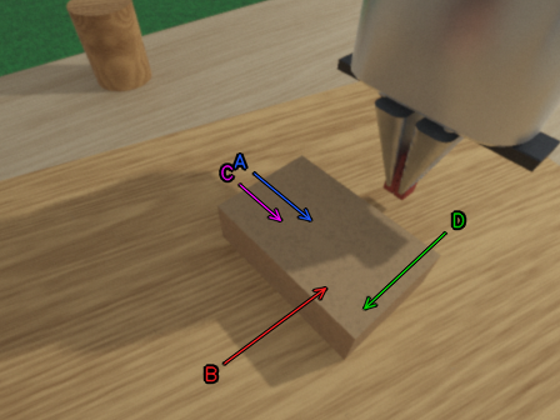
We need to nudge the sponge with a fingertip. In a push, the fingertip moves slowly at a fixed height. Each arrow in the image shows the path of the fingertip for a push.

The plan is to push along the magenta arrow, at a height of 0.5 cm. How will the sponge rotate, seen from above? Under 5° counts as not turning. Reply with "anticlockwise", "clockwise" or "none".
none
